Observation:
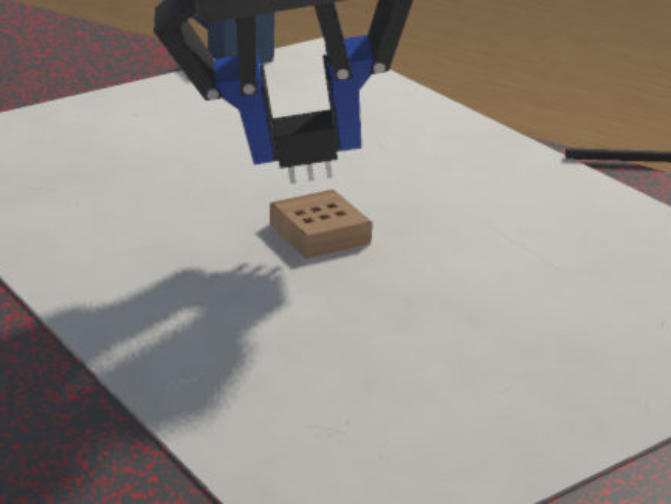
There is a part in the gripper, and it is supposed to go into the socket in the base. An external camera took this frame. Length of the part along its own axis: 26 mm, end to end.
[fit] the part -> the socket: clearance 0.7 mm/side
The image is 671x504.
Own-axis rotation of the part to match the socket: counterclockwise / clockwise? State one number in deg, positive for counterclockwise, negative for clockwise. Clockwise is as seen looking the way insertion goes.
24
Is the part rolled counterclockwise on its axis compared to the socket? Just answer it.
No
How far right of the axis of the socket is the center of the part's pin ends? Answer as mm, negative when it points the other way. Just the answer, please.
-5
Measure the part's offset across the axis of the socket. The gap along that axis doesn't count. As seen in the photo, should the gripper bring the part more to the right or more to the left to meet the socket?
It should bring it more to the right.
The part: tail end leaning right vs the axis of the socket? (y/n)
No
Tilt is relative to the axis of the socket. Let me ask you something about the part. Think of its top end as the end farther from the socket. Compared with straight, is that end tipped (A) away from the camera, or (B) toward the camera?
B
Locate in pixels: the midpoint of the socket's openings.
[320, 212]
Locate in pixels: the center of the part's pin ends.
[310, 174]
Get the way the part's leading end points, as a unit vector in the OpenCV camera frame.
[0.17, 0.82, 0.54]
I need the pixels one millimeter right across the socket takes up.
2.3
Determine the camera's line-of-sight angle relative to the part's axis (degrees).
58°
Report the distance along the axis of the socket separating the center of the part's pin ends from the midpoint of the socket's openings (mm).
21 mm
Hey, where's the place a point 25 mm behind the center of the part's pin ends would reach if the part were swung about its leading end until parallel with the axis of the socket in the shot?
[312, 121]
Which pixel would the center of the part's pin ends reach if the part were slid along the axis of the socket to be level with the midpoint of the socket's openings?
[308, 216]
